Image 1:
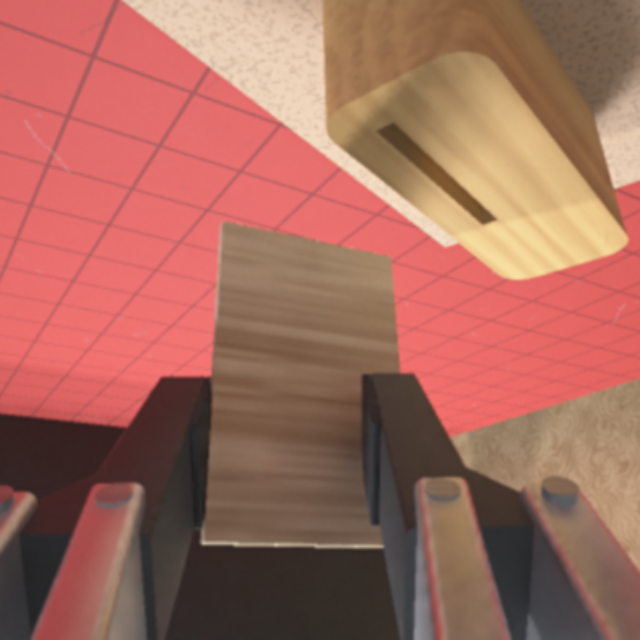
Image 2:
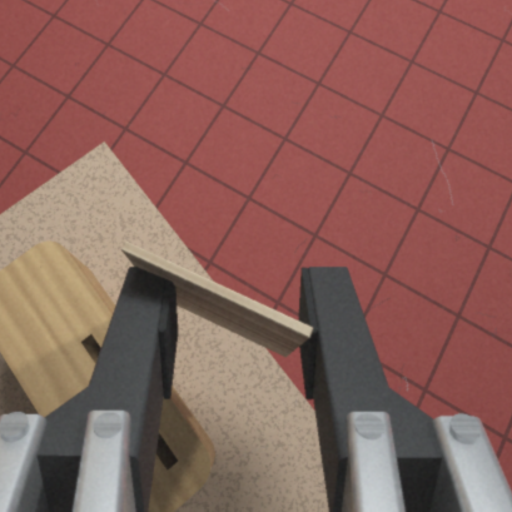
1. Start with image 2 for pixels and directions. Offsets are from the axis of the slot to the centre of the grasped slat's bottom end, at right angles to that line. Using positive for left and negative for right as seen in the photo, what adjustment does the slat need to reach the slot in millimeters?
+26.6 mm
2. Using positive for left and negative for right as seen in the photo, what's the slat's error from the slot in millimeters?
-26.6 mm
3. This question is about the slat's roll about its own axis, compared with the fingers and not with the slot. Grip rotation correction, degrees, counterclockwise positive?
+25°
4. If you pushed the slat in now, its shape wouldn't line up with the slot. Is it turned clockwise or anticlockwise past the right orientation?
It's turned anticlockwise past it.
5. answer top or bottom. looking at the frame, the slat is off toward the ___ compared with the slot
top
